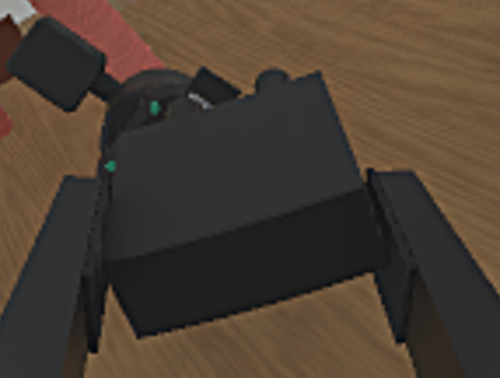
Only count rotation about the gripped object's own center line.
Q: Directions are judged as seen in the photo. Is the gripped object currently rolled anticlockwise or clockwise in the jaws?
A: anticlockwise
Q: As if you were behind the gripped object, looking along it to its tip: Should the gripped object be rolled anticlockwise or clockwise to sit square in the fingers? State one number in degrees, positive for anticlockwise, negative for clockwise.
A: -19
